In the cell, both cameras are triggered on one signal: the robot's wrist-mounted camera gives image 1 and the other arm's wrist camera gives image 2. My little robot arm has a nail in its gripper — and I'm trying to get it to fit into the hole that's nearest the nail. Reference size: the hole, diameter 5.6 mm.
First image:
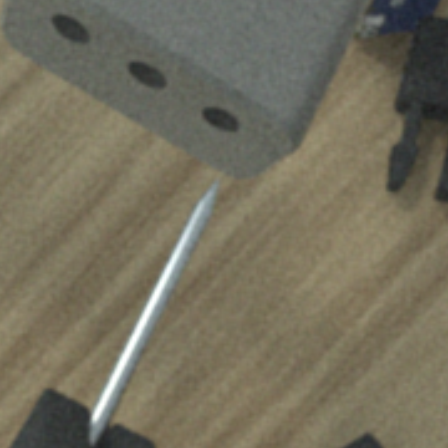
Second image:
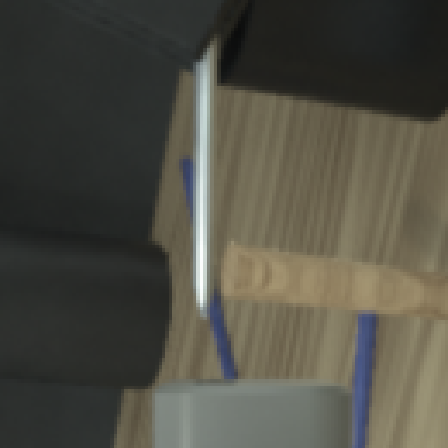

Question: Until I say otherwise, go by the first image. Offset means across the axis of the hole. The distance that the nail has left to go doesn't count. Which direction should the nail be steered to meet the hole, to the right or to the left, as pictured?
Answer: It should be steered to the left.
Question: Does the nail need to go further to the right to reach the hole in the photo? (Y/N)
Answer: N
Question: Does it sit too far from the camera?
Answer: No.
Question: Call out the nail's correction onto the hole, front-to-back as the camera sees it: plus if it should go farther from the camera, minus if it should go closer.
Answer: +1.6 mm
